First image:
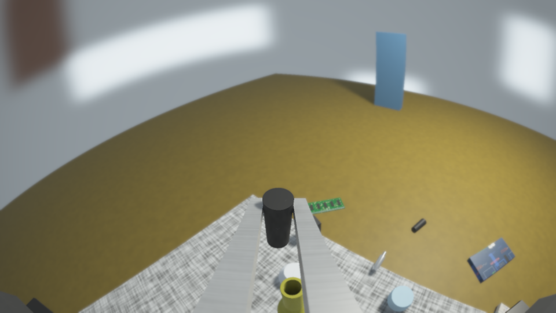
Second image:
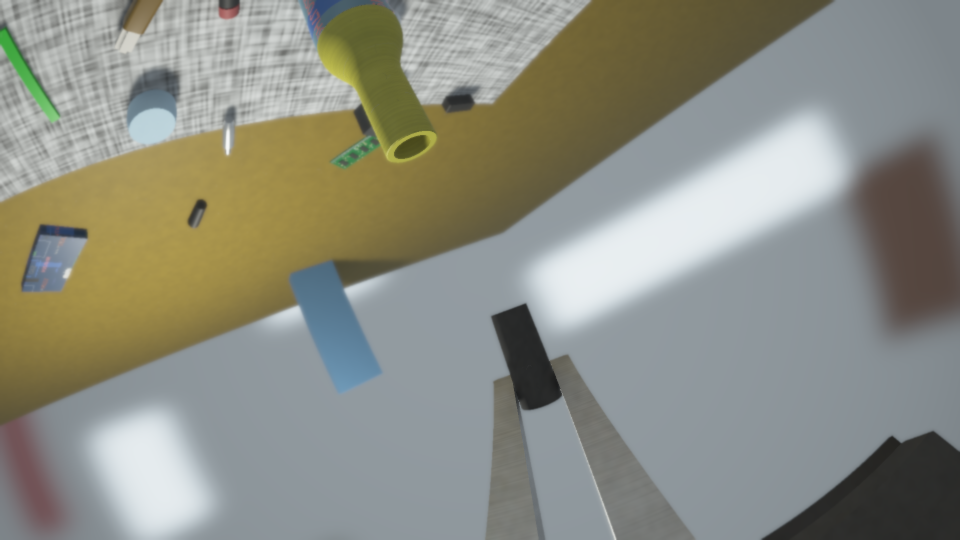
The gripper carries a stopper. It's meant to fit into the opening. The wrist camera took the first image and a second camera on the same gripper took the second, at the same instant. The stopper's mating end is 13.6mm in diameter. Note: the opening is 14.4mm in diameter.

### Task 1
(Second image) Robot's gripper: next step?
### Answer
Tilt the stopper's back end 6° right, pivoting on its tip. Move the stopper 0.0044 m left and 0.0013 m towards the camera. Then push it straight in.
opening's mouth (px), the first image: (292, 287)
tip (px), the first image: (278, 239)
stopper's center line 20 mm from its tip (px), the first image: (278, 216)
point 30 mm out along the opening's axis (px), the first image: (289, 270)
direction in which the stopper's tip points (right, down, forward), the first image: [0.00, 0.83, 0.56]
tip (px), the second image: (508, 309)
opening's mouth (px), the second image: (412, 147)
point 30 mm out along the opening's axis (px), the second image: (448, 219)
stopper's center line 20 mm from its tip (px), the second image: (529, 366)
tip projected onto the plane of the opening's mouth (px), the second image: (424, 143)
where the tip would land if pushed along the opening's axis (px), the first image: (286, 285)

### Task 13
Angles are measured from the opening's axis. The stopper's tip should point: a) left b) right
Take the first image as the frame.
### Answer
b

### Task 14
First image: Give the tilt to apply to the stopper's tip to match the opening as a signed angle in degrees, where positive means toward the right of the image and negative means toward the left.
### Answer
+6°
